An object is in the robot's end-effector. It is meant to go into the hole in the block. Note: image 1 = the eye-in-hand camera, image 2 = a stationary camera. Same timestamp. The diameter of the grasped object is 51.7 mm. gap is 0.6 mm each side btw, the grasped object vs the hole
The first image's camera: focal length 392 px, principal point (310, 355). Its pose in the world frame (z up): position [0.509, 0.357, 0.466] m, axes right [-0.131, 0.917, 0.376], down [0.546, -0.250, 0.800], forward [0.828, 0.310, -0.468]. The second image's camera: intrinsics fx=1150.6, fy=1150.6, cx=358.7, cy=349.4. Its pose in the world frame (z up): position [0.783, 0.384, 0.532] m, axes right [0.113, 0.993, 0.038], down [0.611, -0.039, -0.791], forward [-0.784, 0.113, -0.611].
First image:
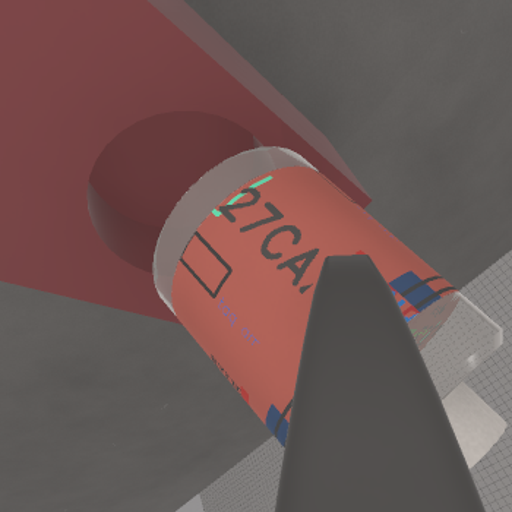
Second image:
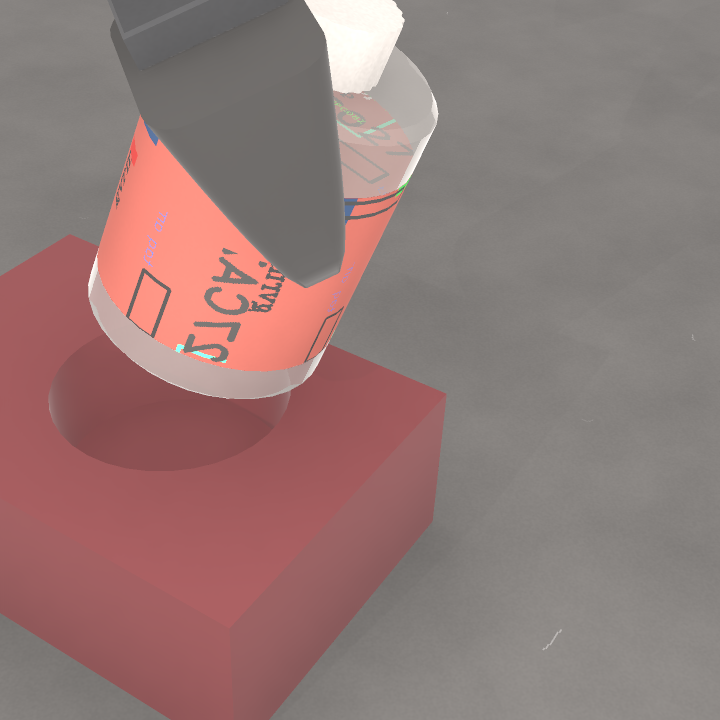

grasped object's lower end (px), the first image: (238, 238)
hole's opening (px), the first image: (192, 209)
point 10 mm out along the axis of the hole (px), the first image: (201, 231)
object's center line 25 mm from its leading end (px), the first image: (298, 299)
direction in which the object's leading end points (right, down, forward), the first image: [-0.65, -0.70, 0.29]
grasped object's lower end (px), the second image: (206, 319)
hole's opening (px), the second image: (171, 388)
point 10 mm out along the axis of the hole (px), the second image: (168, 352)
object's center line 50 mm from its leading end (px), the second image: (284, 124)
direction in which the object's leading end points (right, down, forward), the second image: [-0.37, 0.72, 0.58]
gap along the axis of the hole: 17.1 mm
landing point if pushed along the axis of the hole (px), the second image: (209, 380)
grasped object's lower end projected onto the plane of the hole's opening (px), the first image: (221, 199)
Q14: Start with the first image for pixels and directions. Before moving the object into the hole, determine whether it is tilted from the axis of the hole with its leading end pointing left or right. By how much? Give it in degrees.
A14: left, 18.0°
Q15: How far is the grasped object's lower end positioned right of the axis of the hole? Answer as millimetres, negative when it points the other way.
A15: 8.7
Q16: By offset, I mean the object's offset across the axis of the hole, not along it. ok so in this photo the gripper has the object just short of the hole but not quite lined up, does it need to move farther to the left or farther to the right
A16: farther to the left
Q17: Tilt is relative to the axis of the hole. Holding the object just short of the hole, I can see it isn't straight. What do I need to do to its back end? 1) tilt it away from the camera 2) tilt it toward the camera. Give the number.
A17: 2
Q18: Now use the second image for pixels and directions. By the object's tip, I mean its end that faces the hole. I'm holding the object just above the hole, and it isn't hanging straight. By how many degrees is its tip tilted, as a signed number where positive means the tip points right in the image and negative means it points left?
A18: -19.3°
